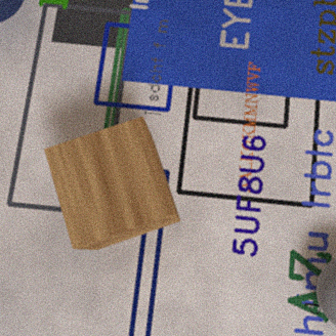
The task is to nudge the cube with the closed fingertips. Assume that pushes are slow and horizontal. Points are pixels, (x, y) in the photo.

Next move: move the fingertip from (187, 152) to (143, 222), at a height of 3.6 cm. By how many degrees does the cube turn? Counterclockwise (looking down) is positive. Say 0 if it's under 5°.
-34
